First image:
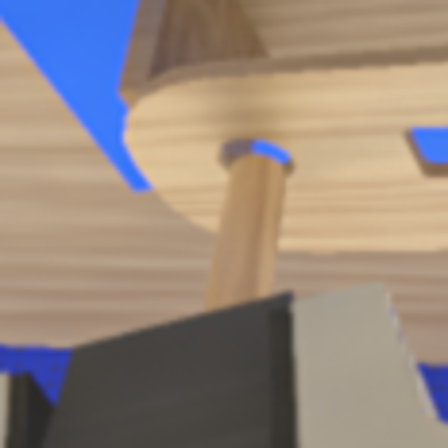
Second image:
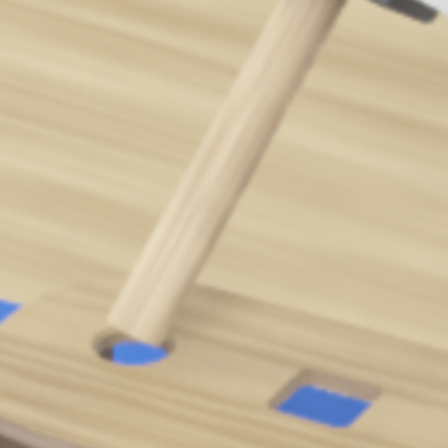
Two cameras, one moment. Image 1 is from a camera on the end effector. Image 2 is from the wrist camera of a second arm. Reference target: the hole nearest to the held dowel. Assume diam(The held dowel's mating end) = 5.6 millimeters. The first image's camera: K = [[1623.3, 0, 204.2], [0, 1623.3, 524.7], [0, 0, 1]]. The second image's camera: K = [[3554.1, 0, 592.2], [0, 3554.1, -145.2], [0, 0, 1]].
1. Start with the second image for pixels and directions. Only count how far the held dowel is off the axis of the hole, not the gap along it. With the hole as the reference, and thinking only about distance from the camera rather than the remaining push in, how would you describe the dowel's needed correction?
Further from the camera
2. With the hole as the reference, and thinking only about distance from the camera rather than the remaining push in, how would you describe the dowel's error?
Closer to the camera than the target
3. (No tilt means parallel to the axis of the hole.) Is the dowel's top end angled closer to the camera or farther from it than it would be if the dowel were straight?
It's angled farther from the camera.
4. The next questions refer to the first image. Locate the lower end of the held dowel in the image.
[257, 180]
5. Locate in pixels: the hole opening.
[254, 161]
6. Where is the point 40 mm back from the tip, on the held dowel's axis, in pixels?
[216, 427]
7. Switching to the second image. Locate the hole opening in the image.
[133, 344]
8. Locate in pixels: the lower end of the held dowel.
[133, 332]
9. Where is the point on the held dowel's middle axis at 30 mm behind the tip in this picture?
[288, 45]
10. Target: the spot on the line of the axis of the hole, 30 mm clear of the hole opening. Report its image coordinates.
[140, 49]
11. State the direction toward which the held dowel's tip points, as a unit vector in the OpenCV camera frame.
[-0.47, 0.88, -0.03]
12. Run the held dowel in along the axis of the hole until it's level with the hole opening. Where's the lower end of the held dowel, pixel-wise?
[133, 348]
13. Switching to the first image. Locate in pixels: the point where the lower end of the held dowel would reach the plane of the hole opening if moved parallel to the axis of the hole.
[260, 164]
